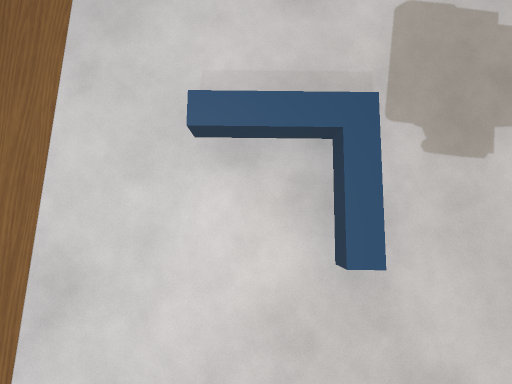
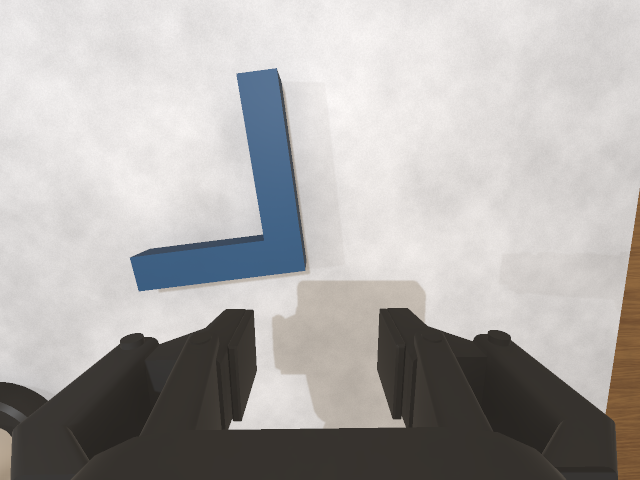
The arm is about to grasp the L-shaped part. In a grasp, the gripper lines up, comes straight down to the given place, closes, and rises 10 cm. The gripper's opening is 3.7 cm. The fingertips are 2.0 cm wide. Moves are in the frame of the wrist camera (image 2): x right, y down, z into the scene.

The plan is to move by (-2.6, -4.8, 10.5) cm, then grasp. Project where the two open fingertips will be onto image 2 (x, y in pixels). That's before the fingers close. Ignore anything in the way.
(250, 212) and (307, 212)

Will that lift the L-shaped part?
Yes.

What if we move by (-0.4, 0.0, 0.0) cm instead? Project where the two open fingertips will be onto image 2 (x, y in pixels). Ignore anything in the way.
(242, 340) and (365, 339)

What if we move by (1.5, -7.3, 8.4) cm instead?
(313, 166) and (376, 166)
